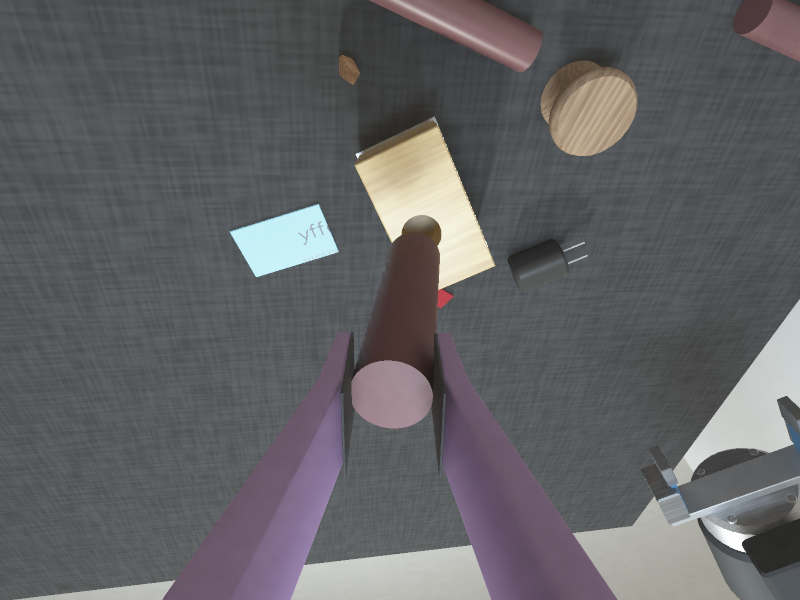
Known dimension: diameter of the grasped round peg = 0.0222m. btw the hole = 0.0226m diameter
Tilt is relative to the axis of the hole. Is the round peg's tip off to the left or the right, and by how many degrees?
The right, 5.3°

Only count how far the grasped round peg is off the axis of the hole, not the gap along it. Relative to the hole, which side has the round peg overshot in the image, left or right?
Left

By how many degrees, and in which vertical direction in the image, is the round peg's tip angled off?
4.6° up

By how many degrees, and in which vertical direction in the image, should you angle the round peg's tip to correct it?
4.6° down

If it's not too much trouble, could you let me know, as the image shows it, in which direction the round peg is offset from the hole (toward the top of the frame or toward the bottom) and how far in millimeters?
Toward the top of the frame, 10.2 mm
